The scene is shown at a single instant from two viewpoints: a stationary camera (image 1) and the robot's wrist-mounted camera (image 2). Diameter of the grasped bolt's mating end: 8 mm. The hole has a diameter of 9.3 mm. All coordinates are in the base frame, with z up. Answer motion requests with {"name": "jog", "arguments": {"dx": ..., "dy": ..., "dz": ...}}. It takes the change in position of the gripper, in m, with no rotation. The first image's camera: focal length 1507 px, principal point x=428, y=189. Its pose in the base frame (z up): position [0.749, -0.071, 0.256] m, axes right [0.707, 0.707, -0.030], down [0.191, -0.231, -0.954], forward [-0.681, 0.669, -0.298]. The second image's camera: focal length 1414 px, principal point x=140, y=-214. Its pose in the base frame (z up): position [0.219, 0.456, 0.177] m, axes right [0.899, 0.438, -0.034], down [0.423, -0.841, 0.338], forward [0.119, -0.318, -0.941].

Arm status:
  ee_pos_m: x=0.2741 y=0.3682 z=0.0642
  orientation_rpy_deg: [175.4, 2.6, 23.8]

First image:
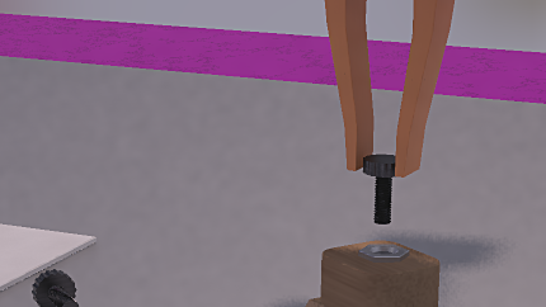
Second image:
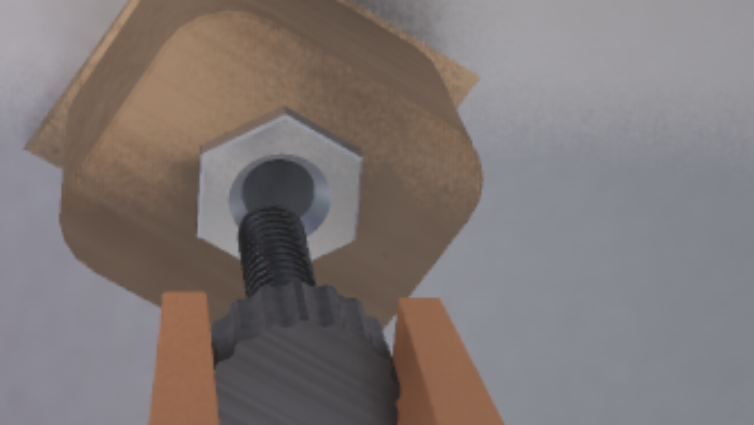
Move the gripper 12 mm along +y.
{"name": "jog", "arguments": {"dx": 0.0000, "dy": 0.0120, "dz": 0.0000}}

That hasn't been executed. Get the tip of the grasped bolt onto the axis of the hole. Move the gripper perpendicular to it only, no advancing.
{"name": "jog", "arguments": {"dx": 0.0036, "dy": -0.0017, "dz": 0.0001}}
